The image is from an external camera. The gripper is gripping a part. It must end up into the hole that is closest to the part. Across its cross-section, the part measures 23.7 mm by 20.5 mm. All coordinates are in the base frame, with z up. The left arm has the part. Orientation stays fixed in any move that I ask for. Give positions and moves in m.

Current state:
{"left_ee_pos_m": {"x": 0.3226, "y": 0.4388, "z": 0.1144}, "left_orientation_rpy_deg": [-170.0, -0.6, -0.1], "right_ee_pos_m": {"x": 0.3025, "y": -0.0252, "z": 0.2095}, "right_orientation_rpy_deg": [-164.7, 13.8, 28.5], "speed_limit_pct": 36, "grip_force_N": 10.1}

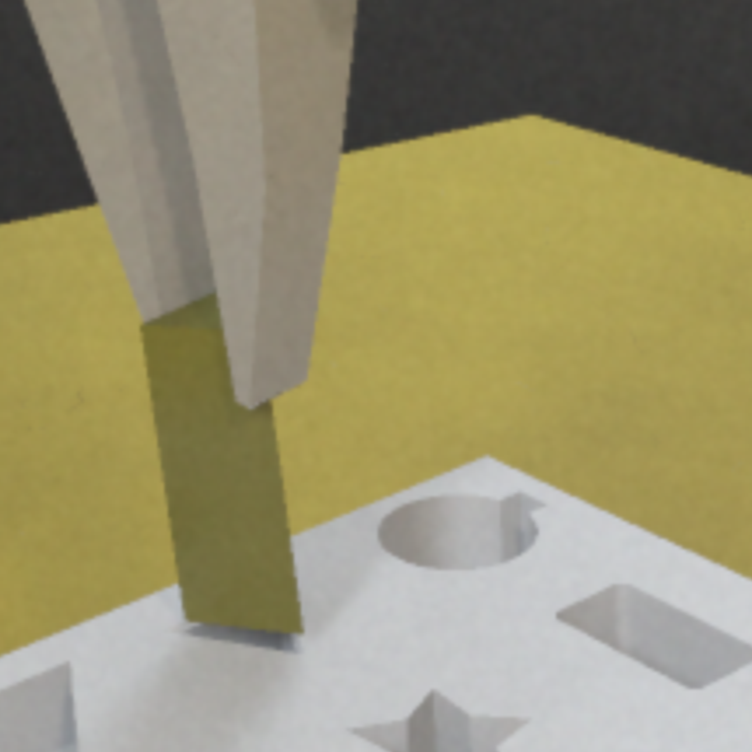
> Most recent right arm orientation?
[-164.7, 13.8, 28.5]
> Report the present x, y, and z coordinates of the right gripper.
{"x": 0.3025, "y": -0.0252, "z": 0.2095}
